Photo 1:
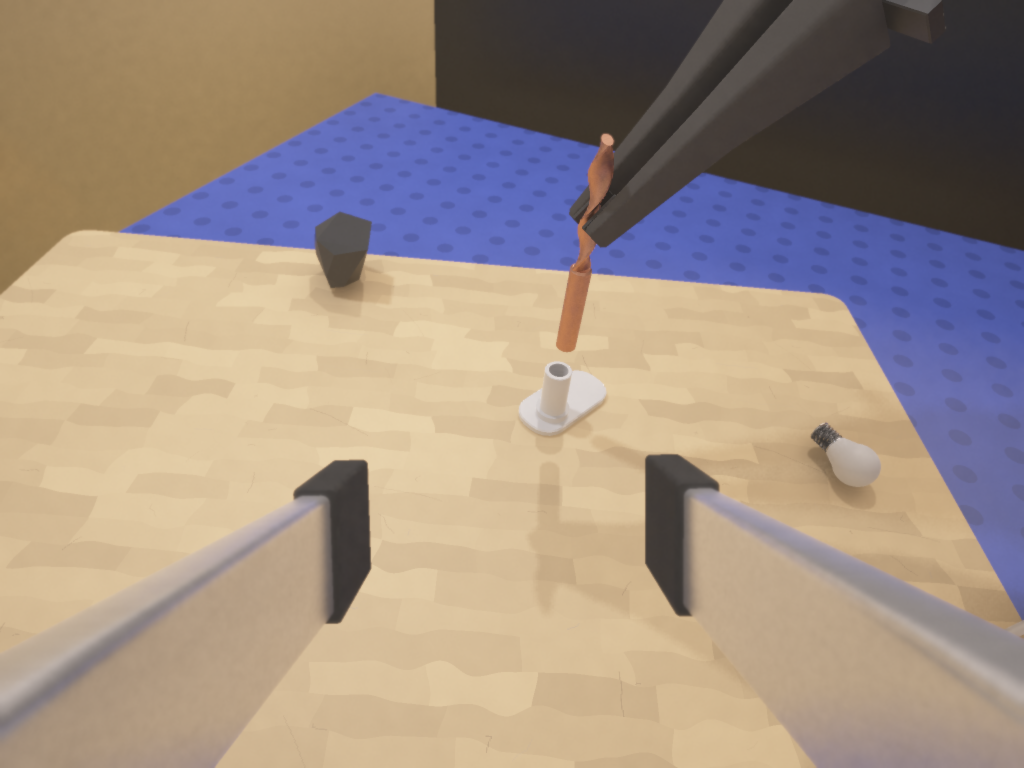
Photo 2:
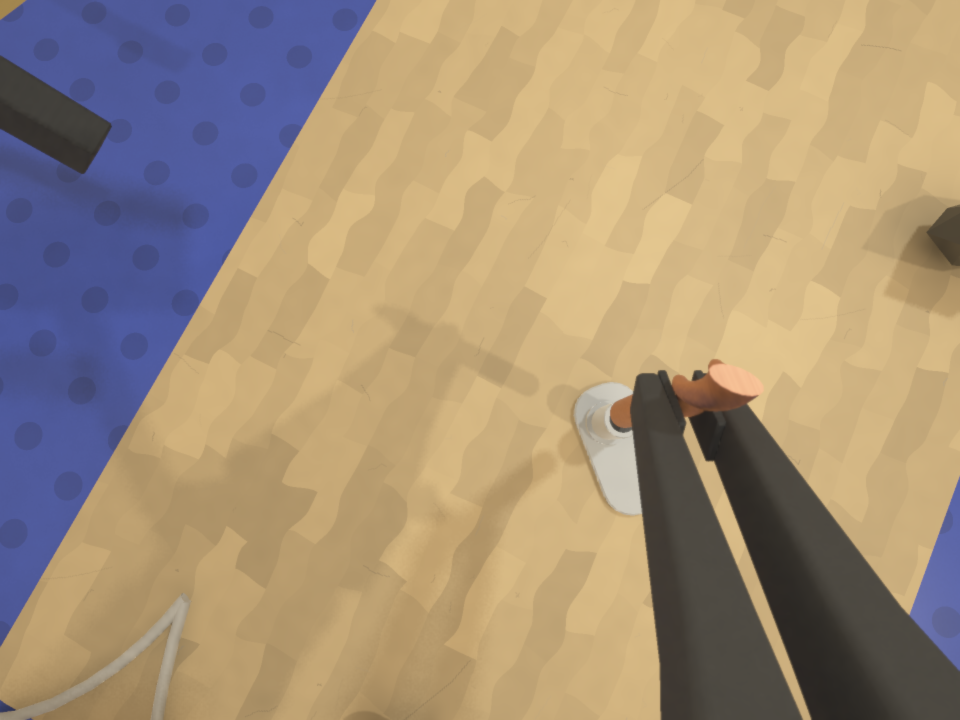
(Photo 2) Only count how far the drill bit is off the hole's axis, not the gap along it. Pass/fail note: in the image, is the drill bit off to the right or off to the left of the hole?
Off to the left
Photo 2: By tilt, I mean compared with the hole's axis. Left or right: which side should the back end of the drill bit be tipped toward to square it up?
Right
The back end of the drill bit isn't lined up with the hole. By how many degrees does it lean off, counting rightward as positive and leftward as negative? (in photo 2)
-2°
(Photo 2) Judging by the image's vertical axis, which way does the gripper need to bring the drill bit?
Down
